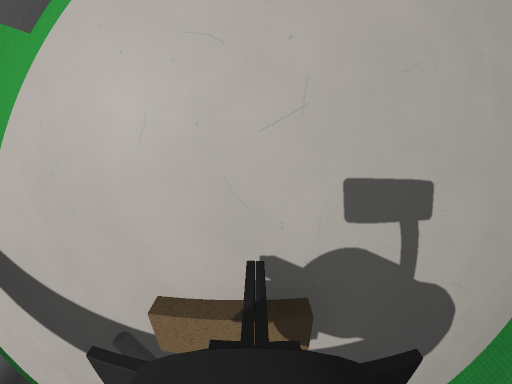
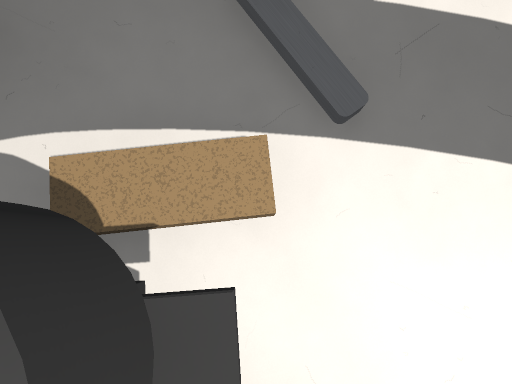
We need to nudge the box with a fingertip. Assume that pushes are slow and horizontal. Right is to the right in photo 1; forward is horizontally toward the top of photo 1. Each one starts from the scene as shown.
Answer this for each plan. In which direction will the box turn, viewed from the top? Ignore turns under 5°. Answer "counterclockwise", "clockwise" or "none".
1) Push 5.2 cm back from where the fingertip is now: clockwise
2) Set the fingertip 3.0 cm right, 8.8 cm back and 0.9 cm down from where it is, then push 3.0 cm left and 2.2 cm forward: counterclockwise
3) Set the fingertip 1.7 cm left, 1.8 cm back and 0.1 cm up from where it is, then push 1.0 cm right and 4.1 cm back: clockwise
